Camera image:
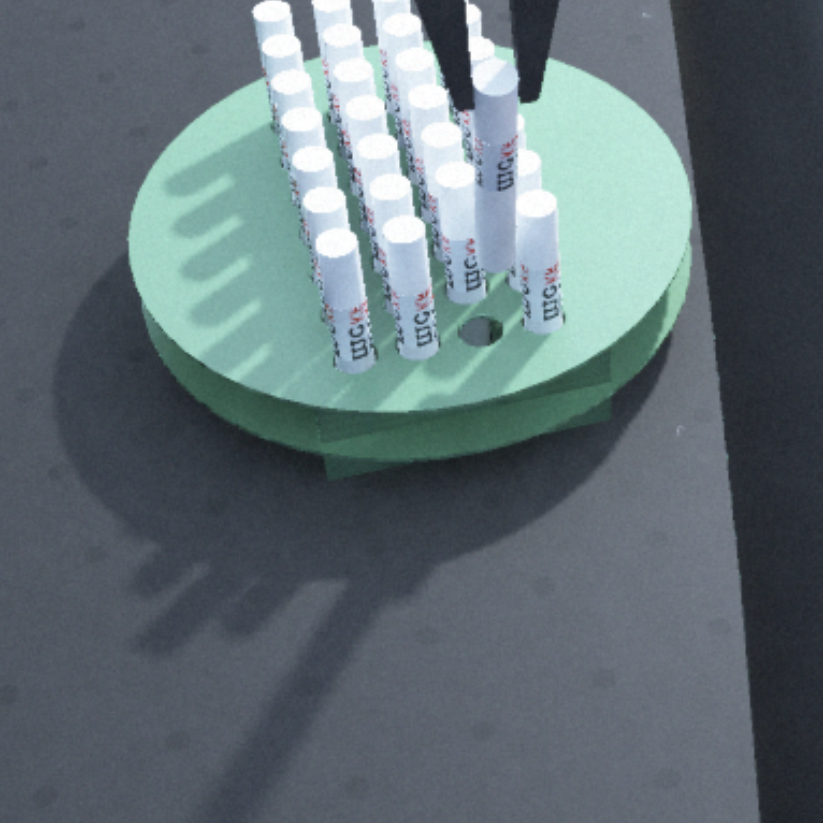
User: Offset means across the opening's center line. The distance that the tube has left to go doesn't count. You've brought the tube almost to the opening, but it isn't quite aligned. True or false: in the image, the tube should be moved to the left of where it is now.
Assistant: True

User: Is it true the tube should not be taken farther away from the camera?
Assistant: No

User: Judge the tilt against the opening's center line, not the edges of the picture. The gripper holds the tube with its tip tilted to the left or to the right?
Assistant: The tip is tilted to the left.

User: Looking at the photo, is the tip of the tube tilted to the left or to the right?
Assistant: To the left.

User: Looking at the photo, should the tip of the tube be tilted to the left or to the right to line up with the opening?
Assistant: To the right.

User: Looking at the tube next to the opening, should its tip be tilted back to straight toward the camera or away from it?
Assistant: Its tip should be tilted back toward the camera.
